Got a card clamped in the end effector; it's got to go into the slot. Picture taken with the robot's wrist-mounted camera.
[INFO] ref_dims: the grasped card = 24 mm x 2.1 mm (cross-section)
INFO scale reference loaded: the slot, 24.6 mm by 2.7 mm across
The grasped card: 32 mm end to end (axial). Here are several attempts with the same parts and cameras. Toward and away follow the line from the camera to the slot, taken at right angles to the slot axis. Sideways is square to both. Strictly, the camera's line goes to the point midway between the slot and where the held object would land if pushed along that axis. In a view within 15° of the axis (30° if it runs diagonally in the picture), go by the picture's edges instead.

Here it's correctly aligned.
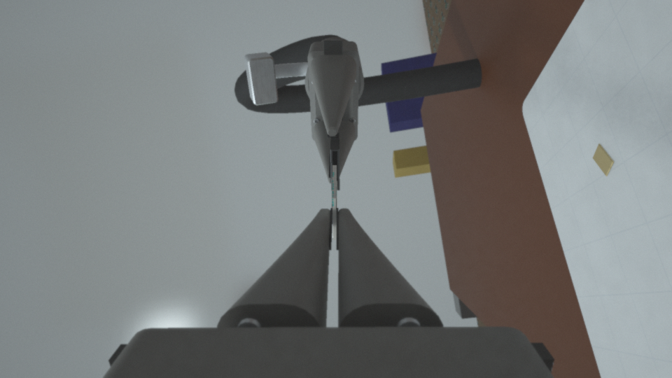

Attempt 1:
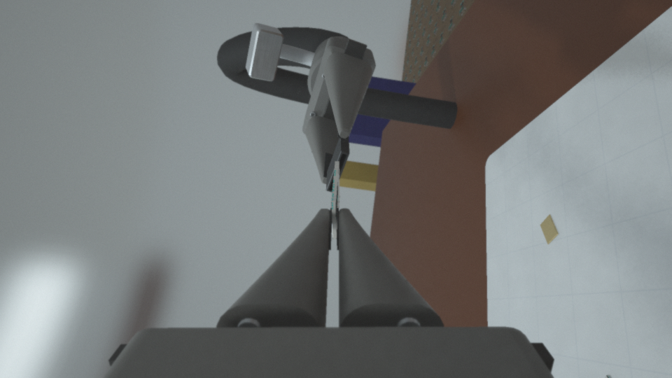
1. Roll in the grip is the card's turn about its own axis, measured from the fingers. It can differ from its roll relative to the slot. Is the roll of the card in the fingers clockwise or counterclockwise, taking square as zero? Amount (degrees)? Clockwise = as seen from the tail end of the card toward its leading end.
Counterclockwise, 0.2 degrees

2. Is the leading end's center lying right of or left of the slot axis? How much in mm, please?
0.0 mm

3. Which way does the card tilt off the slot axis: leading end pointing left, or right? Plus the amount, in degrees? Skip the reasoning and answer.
Right, 2.8 degrees

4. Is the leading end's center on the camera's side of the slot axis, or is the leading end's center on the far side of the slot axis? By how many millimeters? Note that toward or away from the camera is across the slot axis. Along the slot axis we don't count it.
Camera's side, 2.0 mm
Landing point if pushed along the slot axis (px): [337, 169]
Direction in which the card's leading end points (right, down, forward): [0.06, -0.63, 0.77]

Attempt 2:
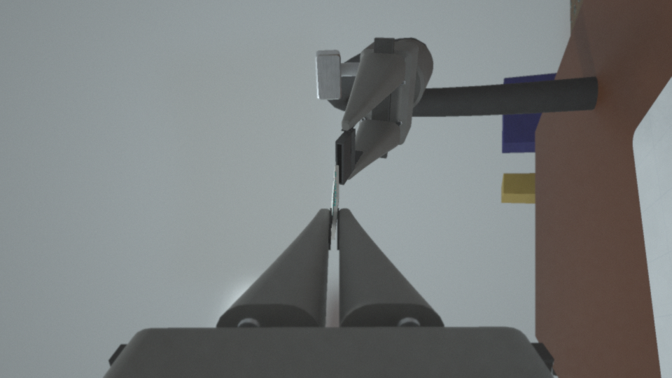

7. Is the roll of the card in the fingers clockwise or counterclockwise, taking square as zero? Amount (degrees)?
Clockwise, 5.5 degrees

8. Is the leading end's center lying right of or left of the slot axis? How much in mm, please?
Right, 4.7 mm

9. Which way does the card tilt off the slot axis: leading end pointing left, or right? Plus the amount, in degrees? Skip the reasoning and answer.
Left, 16.5 degrees

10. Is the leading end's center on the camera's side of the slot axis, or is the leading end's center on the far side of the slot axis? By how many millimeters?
Far side, 2.0 mm
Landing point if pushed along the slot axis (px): [344, 171]
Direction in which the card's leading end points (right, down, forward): [0.01, -0.53, 0.85]

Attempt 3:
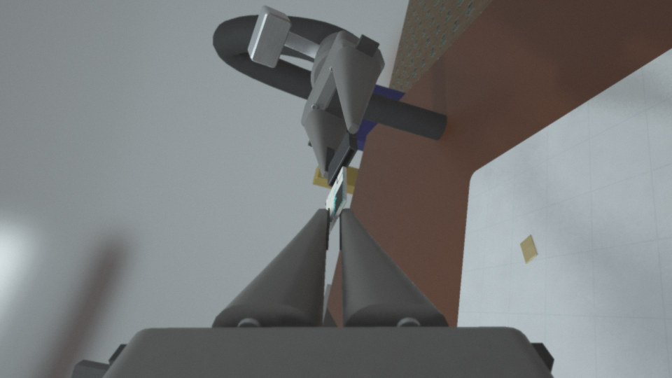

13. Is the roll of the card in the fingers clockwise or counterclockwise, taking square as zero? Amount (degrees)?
Clockwise, 23.3 degrees

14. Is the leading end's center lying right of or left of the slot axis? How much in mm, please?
Left, 3.6 mm

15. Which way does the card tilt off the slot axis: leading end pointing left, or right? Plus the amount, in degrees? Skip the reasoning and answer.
Right, 0.6 degrees

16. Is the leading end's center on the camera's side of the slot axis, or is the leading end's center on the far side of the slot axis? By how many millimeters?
Far side, 6.5 mm
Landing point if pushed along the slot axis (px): [335, 178]
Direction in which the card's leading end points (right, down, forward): [0.02, -0.53, 0.85]

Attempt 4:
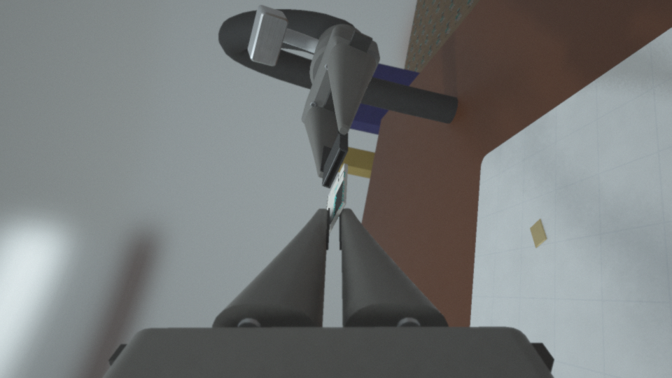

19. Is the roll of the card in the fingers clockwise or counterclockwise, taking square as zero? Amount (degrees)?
Clockwise, 22.5 degrees

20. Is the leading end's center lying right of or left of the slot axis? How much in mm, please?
Right, 2.0 mm

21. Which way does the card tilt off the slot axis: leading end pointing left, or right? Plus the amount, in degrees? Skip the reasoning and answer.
Right, 1.5 degrees

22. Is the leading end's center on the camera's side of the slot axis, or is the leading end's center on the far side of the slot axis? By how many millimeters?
Far side, 0.2 mm
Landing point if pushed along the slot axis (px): [338, 169]
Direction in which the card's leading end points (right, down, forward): [0.06, -0.61, 0.79]

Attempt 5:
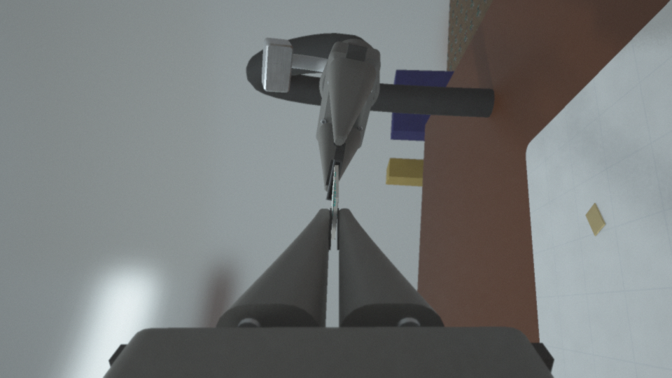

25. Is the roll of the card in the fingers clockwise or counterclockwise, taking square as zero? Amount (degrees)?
Clockwise, 4.7 degrees

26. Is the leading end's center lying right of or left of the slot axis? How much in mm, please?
Right, 0.8 mm

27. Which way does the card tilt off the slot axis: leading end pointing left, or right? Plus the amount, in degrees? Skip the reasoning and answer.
Left, 4.6 degrees

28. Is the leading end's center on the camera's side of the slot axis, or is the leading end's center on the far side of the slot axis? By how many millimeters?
Camera's side, 2.1 mm
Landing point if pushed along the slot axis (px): [336, 178]
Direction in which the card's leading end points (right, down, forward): [0.01, -0.53, 0.85]

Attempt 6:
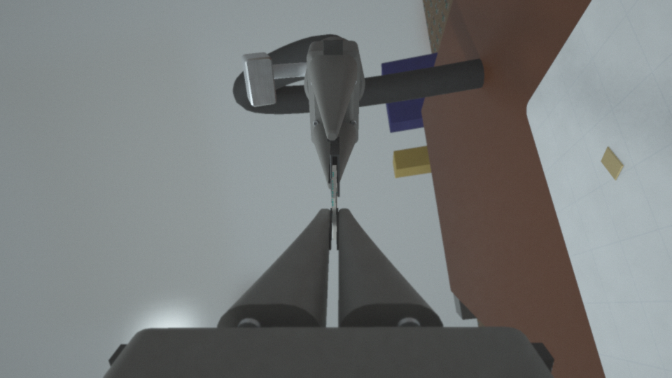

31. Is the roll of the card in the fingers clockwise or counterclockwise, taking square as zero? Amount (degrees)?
Counterclockwise, 0.7 degrees

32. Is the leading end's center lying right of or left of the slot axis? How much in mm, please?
0.0 mm

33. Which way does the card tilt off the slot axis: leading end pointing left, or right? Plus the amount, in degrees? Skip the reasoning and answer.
0.0 degrees

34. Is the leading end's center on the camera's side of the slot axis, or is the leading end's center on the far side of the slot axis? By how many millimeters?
Far side, 2.2 mm
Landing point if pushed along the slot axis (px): [335, 180]
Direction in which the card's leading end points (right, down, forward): [0.01, -0.53, 0.85]
